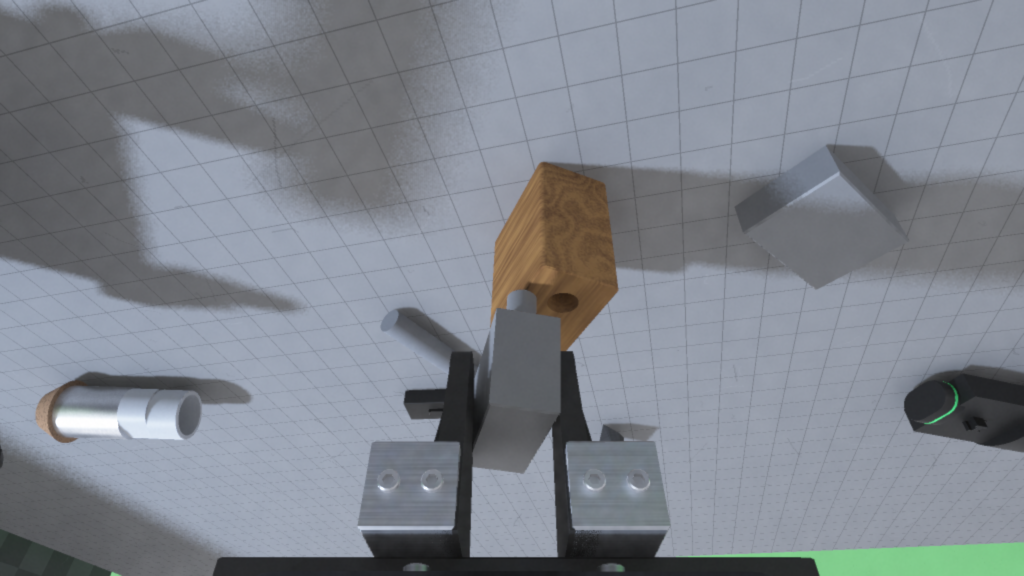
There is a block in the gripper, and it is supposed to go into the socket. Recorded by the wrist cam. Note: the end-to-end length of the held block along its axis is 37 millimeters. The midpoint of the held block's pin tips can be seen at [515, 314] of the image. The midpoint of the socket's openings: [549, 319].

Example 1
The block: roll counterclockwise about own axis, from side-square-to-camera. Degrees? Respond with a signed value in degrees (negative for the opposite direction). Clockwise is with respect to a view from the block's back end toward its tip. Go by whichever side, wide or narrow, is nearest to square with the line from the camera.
-10.0

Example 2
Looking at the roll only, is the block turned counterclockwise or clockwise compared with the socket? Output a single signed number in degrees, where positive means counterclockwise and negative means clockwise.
11.0

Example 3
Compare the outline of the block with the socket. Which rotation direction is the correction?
Clockwise

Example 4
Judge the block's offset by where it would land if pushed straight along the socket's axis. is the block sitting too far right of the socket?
no

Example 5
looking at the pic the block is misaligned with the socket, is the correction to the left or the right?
to the right

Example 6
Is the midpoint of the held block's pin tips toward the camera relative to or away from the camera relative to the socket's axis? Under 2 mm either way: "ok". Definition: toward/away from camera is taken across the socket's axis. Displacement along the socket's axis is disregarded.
toward

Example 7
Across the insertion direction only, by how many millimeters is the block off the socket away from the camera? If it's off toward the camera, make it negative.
-4.1 mm

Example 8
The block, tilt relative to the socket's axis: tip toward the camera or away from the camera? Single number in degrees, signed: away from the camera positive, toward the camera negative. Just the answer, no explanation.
-2.2

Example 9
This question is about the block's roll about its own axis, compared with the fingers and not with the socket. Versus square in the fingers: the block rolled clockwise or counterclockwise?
clockwise

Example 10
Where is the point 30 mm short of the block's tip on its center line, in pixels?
[509, 416]

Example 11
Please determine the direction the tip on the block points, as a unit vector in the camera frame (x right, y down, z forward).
[0.06, -0.79, 0.62]

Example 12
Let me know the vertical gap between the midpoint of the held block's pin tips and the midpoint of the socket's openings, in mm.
1.5 mm

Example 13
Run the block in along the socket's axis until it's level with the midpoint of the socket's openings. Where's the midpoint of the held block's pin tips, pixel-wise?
[515, 310]

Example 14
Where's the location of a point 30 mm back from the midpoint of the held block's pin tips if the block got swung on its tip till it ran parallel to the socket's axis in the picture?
[513, 414]

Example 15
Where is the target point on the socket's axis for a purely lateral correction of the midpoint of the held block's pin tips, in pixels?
[549, 324]

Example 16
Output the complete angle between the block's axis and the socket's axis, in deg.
2.7°
